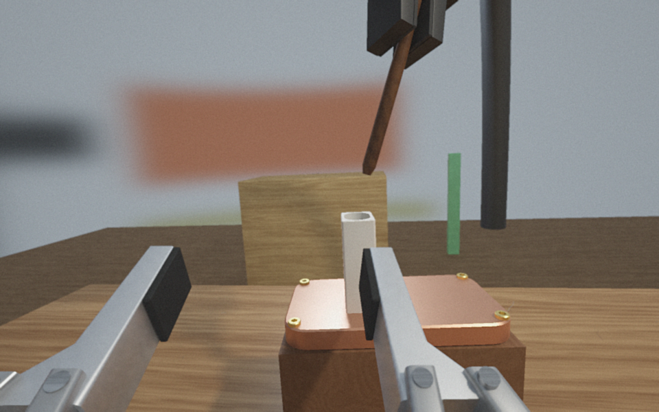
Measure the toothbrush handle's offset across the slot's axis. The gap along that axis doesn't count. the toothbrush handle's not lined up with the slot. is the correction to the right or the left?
to the left
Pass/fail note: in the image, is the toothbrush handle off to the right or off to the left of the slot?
Off to the right
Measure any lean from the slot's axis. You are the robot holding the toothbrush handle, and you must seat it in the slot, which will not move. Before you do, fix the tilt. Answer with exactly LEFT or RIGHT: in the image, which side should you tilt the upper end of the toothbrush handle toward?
LEFT
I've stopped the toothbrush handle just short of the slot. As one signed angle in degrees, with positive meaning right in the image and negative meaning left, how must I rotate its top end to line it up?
-18°
